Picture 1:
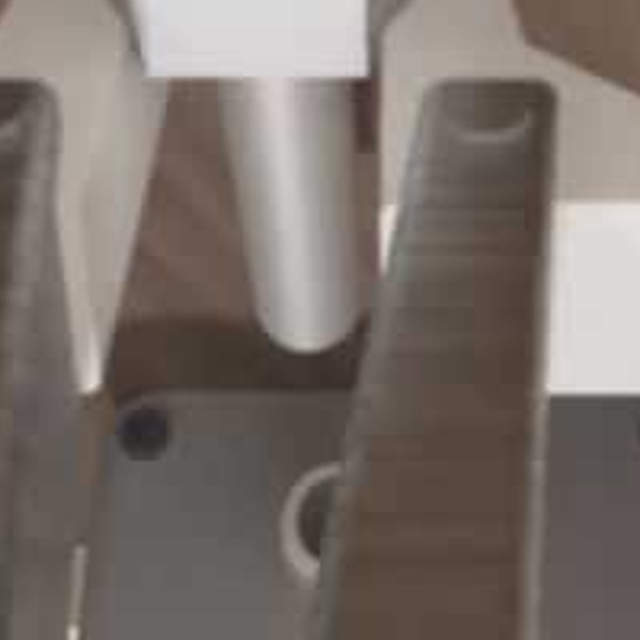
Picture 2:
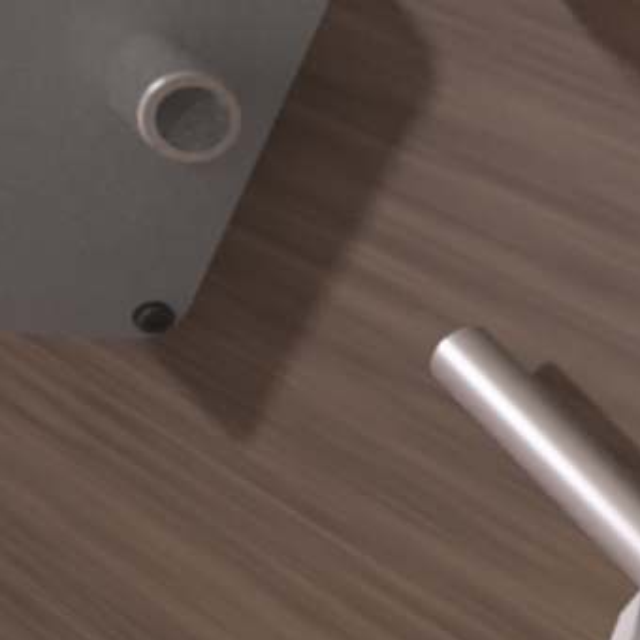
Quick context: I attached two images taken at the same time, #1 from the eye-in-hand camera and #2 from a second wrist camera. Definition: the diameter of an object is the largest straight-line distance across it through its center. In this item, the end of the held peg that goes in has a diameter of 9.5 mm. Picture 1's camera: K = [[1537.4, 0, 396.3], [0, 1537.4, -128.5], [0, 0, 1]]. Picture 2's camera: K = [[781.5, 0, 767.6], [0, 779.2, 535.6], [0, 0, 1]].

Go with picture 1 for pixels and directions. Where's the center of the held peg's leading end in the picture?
(308, 299)
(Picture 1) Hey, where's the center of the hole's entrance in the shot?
(338, 520)
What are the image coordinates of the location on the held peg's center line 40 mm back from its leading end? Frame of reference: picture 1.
(283, 67)
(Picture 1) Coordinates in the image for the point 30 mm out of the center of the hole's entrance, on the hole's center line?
(327, 433)
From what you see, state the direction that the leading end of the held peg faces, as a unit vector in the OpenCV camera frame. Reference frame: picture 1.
[0.00, 0.62, 0.78]
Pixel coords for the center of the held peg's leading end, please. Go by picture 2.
(460, 352)
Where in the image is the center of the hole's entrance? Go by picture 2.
(194, 120)
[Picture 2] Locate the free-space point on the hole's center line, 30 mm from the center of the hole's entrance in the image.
(331, 260)
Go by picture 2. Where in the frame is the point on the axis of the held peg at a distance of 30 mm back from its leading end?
(610, 505)
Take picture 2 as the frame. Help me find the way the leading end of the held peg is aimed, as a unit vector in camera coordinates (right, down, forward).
[-0.71, -0.70, 0.12]
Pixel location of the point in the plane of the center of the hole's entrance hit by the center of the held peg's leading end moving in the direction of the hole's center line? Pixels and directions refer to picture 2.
(237, 127)
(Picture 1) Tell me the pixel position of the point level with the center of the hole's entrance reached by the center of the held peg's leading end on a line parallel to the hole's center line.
(330, 468)
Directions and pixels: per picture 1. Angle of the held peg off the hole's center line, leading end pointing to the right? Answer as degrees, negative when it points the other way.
-0.4
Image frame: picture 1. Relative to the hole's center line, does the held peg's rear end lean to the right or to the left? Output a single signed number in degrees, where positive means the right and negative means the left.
+0.4
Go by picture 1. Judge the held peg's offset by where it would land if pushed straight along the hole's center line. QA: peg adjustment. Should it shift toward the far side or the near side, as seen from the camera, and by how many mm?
Near side, 5.8 mm
